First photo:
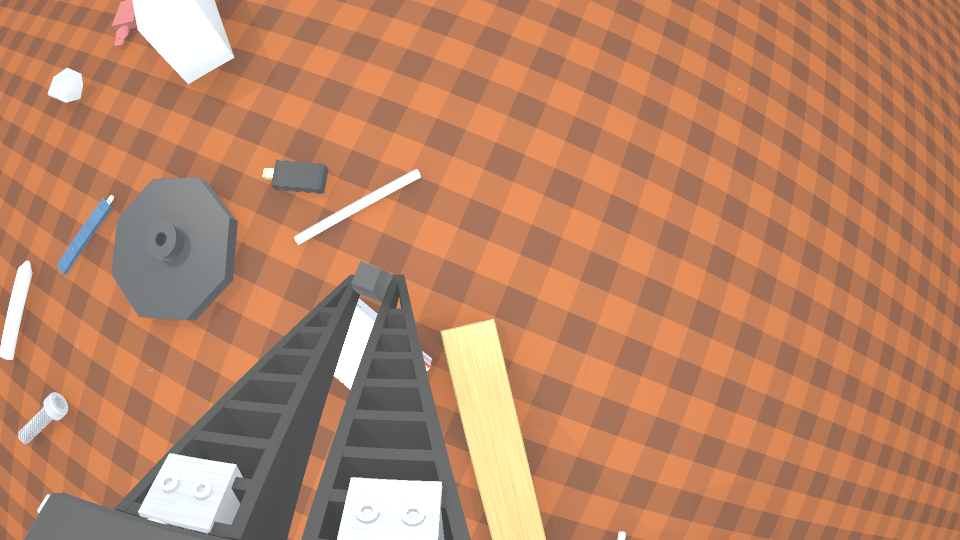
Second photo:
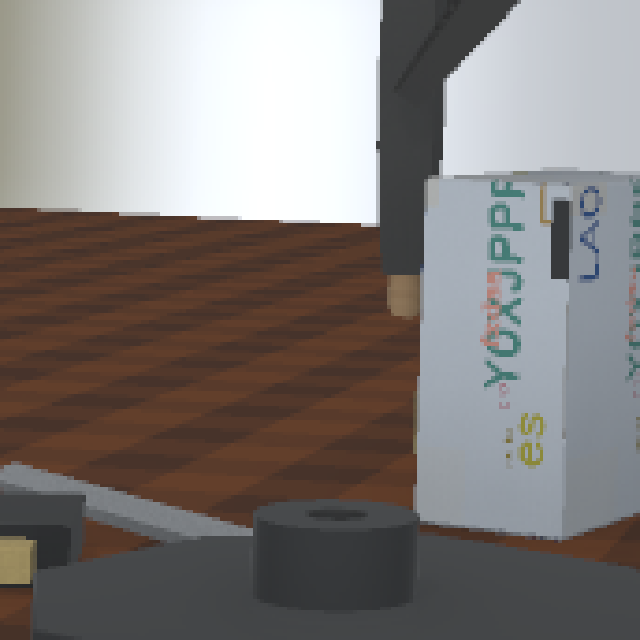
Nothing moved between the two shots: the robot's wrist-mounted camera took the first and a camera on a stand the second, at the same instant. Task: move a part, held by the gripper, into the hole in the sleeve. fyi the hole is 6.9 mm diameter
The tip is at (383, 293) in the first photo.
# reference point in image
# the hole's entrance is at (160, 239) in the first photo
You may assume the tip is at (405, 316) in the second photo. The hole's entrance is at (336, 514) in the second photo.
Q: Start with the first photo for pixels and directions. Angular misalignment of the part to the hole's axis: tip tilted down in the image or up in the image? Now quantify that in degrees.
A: 1° down
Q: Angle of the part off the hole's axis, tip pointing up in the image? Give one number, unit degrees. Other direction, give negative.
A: -1
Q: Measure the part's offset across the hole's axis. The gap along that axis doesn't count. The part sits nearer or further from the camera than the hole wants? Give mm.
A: Nearer, 122.1 mm.
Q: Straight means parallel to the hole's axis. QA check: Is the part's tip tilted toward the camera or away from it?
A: The tip is tilted 2° away from the camera.
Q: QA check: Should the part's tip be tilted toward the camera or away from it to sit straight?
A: The tip should be tilted 2° toward the camera.
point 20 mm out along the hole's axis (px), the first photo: (139, 231)
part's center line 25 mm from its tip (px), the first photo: (379, 288)
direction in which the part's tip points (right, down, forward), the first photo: [-0.12, 0.12, 0.98]
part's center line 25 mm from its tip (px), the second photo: (409, 165)
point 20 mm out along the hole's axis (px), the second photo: (343, 344)
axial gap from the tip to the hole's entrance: 10.6 mm
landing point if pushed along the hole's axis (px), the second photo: (402, 380)
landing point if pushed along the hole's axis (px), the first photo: (386, 295)
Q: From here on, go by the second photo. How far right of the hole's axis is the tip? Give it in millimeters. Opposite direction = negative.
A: 8.5
